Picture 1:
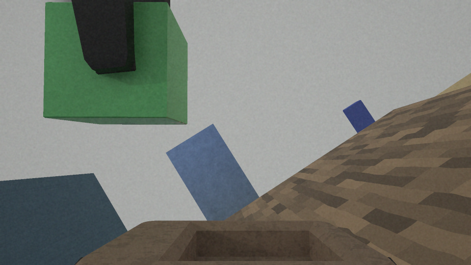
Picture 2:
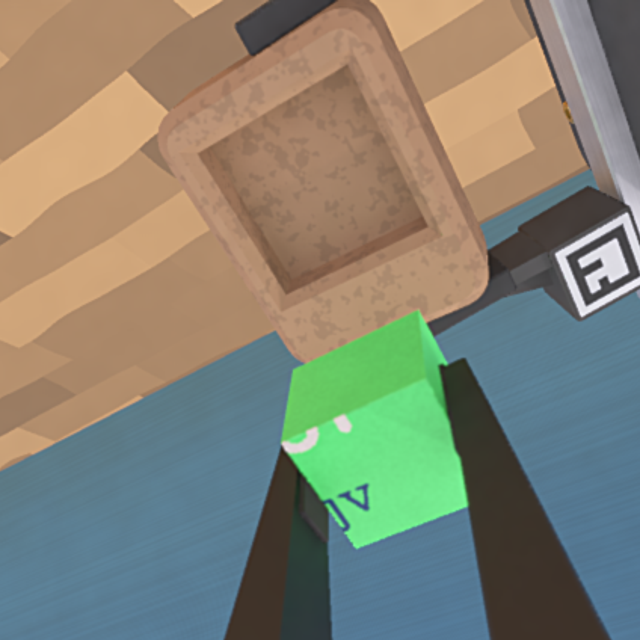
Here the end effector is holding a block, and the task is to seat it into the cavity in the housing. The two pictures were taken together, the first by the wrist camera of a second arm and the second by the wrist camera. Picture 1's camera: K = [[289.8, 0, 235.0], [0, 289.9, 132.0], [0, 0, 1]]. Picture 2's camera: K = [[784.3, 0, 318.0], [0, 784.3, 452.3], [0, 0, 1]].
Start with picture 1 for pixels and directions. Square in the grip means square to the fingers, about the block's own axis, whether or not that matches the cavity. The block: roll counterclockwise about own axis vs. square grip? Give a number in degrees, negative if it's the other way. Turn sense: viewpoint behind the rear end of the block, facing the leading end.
0.0
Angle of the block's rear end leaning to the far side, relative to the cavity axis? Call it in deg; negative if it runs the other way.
-5.3
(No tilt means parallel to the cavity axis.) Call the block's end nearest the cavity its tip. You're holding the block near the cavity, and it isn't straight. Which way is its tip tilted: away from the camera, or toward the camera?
away
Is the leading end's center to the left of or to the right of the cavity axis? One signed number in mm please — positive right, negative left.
-28.8
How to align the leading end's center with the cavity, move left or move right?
right
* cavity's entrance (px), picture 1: [256, 236]
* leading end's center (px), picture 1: [127, 121]
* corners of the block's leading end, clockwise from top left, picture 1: [43, 117], [166, 117], [187, 124], [100, 124]
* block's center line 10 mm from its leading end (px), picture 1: [128, 77]
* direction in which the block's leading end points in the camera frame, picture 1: [0.00, 1.00, -0.03]
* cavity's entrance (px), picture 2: [312, 194]
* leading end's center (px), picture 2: [386, 393]
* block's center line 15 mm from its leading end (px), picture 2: [387, 444]
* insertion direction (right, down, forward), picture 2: [0.14, -0.61, 0.78]
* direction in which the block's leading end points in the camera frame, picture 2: [0.06, -0.58, 0.81]
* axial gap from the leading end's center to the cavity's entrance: 25.2 mm
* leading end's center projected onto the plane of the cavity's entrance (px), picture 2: [395, 321]
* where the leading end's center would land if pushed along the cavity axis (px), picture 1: [122, 238]
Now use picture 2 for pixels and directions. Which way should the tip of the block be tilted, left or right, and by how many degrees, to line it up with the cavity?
Right, 4.1 degrees
